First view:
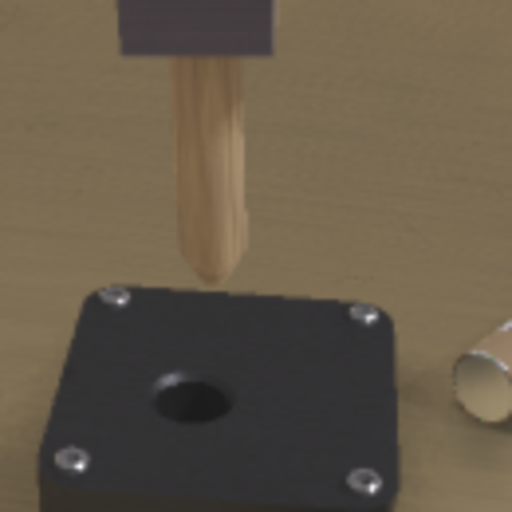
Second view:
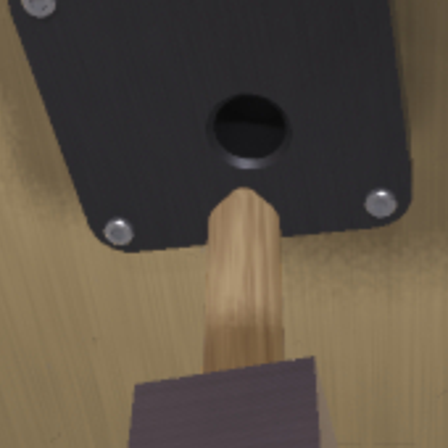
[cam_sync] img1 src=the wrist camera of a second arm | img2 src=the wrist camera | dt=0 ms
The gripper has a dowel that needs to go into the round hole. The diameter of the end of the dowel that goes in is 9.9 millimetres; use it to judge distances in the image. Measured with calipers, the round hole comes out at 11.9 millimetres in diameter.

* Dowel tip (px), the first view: (213, 278)
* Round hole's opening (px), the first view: (191, 397)
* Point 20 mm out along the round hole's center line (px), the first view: (194, 290)
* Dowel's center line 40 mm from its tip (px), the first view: (203, 37)
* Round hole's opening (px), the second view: (248, 132)
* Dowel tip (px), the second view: (243, 199)
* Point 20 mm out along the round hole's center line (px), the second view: (234, 203)
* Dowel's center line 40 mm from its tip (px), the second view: (243, 412)
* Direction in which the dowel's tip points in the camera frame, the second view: [0.00, -0.66, 0.75]
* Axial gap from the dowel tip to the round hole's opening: 23.9 mm
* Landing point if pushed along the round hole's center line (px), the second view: (259, 113)
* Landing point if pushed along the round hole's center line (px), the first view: (209, 407)
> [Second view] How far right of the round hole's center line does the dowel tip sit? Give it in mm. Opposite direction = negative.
1.2
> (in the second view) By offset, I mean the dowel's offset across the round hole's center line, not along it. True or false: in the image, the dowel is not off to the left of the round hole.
True
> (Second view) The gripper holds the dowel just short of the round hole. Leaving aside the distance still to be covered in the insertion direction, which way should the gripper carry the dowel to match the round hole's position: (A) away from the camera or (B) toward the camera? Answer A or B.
A
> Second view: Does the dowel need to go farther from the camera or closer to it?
Farther from the camera, by 3.8 mm.
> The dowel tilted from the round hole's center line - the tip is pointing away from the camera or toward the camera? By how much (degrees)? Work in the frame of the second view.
Toward, 1 deg
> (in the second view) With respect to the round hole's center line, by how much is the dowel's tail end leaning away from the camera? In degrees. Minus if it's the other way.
1
